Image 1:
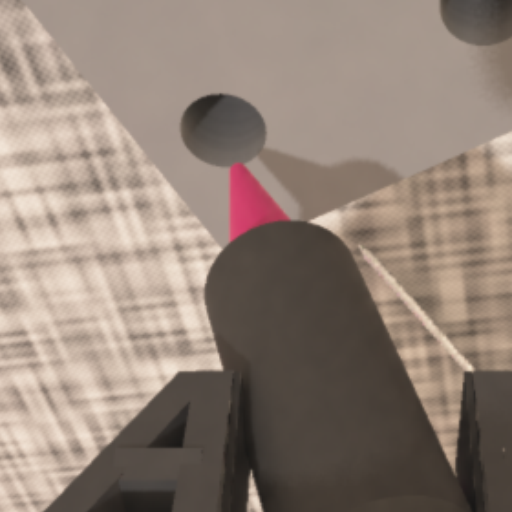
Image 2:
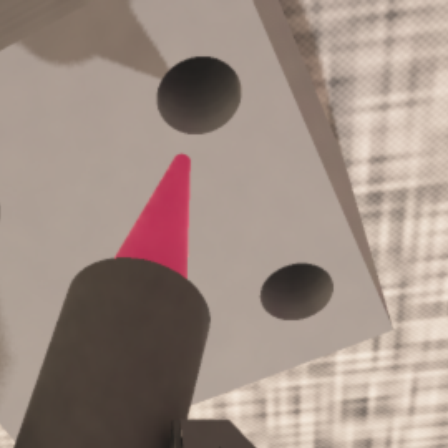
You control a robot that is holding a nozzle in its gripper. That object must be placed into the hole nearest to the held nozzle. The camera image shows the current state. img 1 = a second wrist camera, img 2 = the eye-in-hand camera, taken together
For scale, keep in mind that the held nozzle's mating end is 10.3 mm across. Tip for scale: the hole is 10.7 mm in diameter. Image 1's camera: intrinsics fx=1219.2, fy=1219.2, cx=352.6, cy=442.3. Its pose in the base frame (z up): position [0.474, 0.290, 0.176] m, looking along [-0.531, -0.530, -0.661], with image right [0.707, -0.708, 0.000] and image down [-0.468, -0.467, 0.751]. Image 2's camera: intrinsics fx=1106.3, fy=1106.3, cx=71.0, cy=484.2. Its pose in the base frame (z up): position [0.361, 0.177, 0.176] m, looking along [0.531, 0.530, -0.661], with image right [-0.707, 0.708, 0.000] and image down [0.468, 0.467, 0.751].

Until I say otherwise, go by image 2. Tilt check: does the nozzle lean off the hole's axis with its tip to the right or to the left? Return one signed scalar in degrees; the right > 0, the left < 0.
15
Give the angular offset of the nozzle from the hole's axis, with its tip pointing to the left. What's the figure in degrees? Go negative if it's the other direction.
-15
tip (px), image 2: (182, 160)
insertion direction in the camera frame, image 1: [0.00, -0.75, 0.66]
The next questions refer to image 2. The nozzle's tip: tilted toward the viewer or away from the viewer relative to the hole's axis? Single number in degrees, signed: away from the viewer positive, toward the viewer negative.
-5
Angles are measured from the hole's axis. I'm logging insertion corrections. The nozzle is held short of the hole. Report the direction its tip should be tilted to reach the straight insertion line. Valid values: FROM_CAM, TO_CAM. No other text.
FROM_CAM
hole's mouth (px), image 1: (223, 131)
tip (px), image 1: (238, 171)
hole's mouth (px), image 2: (199, 96)
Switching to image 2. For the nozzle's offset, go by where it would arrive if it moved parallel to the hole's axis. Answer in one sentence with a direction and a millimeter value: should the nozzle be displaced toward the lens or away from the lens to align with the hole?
It should be displaced 1.6 mm toward the lens.
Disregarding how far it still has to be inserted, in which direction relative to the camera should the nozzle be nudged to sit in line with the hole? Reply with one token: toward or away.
toward
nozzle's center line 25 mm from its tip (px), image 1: (281, 287)
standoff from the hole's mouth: 11.1 mm
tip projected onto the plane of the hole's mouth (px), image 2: (176, 112)
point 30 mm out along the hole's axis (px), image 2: (220, 240)
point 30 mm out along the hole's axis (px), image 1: (203, 293)
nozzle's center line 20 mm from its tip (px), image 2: (148, 277)
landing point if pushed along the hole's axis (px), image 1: (243, 116)
